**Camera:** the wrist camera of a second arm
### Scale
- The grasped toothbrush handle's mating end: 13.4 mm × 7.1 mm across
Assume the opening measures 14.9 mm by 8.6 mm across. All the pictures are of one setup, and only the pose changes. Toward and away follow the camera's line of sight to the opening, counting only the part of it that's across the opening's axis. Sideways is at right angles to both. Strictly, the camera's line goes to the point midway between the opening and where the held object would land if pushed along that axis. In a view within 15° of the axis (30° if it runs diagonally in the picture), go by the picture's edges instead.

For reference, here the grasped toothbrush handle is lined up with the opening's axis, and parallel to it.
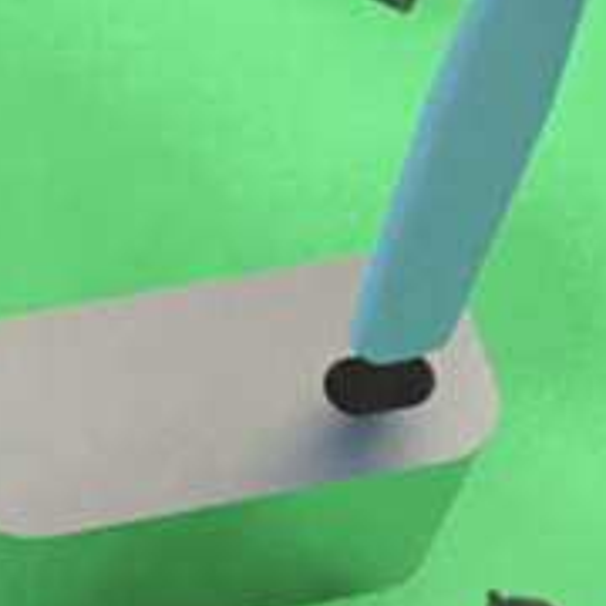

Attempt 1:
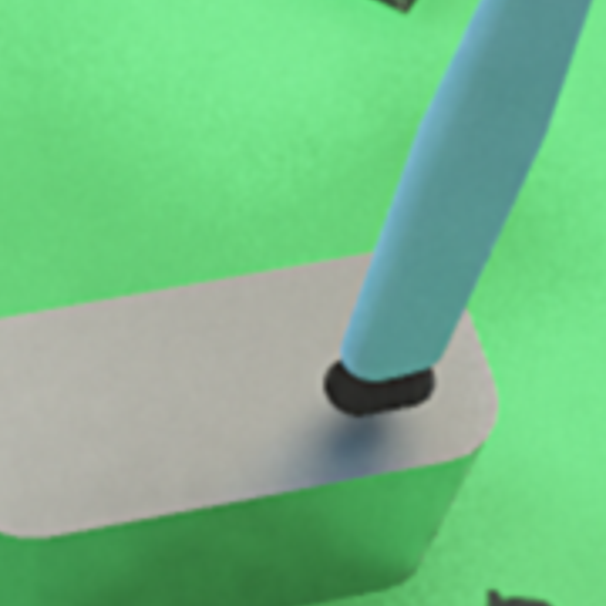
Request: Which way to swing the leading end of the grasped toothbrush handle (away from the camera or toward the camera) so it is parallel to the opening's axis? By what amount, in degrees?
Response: toward, 0.8 degrees
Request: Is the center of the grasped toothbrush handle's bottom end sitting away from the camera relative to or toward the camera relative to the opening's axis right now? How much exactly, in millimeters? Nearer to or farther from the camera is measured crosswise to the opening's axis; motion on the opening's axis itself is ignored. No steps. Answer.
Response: toward, 1.7 mm

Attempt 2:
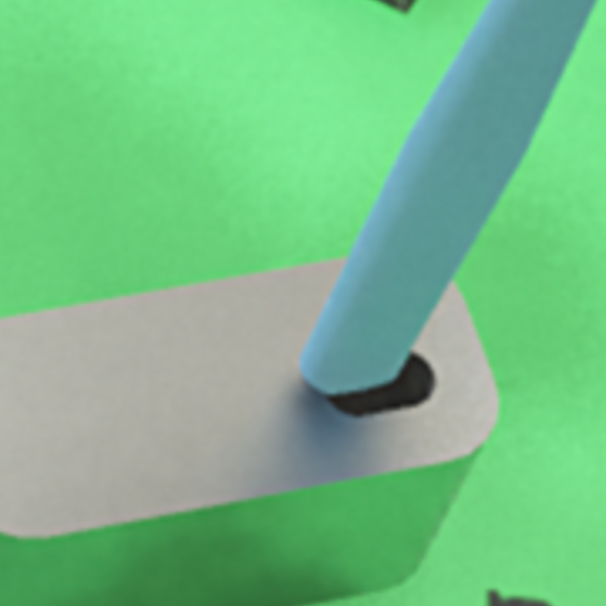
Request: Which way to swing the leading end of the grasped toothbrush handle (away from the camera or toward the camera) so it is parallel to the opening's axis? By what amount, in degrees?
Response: away, 3.0 degrees

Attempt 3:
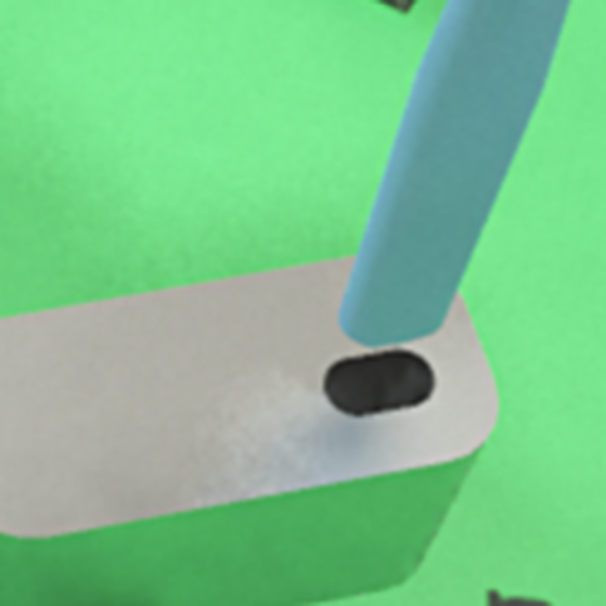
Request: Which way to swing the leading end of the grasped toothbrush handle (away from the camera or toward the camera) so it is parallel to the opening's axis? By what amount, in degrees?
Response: 0.0 degrees
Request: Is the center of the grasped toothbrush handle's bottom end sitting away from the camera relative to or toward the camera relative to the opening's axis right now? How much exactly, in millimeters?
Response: away, 0.2 mm

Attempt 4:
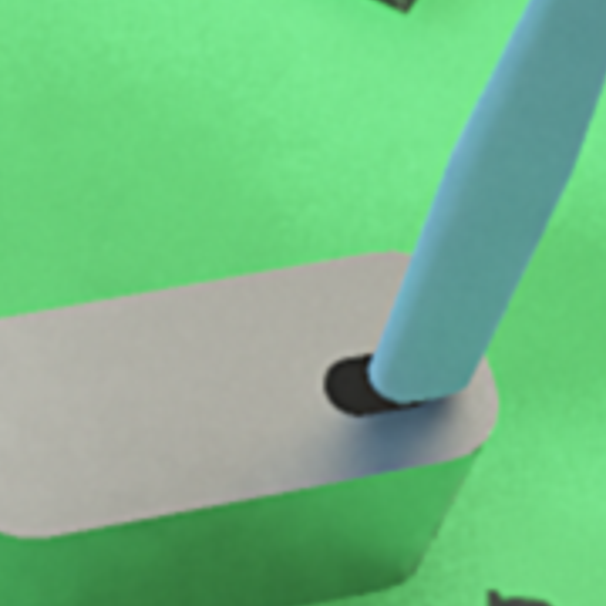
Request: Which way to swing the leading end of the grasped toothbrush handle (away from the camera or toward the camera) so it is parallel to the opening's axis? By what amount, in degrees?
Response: toward, 0.2 degrees

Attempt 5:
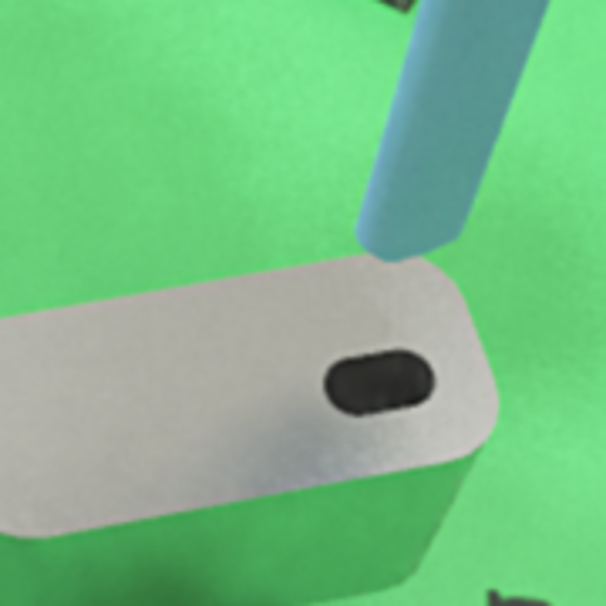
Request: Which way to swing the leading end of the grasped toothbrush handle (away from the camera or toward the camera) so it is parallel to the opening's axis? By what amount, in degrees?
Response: away, 0.9 degrees
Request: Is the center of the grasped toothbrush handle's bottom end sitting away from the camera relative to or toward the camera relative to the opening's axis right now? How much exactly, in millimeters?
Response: away, 4.2 mm

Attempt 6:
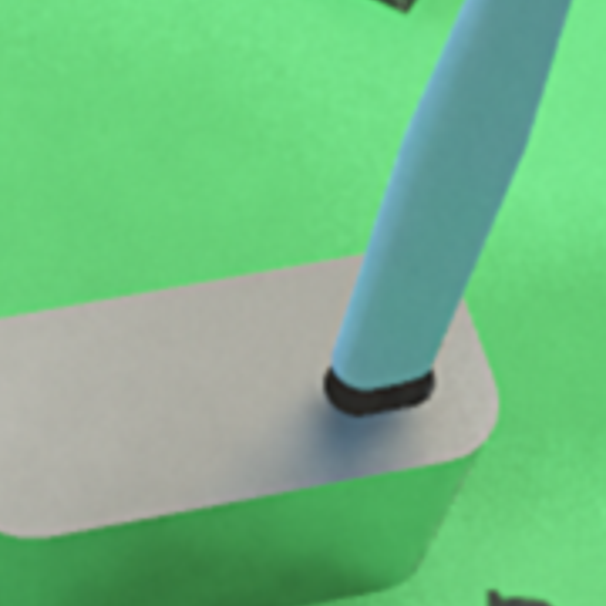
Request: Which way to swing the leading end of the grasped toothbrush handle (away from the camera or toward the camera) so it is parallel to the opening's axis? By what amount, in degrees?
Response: 0.0 degrees

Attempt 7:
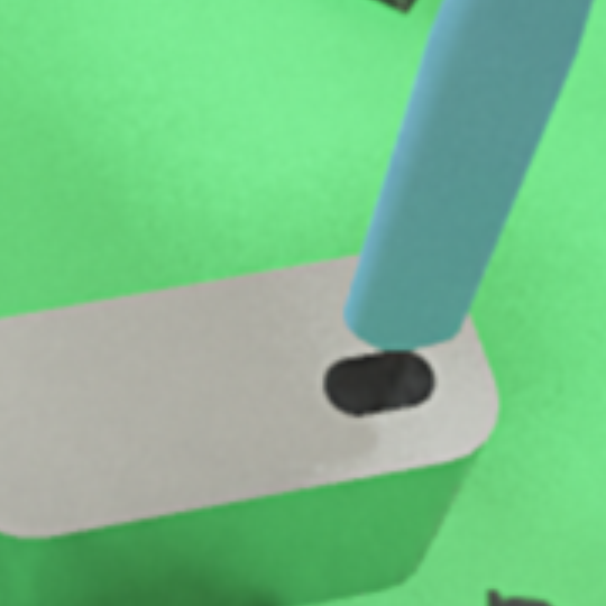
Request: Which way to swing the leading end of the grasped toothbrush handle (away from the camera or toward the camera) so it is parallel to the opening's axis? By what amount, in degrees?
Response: away, 0.7 degrees
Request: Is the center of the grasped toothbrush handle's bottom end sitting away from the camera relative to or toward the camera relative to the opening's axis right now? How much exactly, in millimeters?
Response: toward, 10.5 mm
